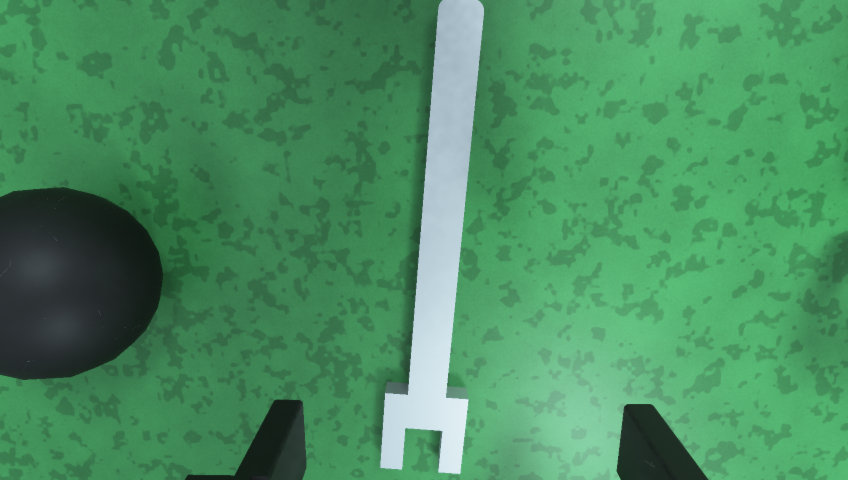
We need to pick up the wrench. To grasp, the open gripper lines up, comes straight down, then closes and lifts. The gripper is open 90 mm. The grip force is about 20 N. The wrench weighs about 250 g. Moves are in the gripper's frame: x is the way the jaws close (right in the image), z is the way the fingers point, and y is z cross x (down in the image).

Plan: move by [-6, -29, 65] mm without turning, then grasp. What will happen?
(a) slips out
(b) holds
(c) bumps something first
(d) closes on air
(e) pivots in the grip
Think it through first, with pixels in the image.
Open fingertips: [324, 269] and [553, 271]
Their height above the table: 6 mm
Way in: clear.
The fingers overlap it by 3 mm from their tips.
Width at the pads: 16 mm
Once gripped, the pads press on it head-on.
Weight: about 250 g
Center of mass: [436, 279], 5 mm horizontally from the middle of where it's gripped
The pads can hold that.
Answer: b
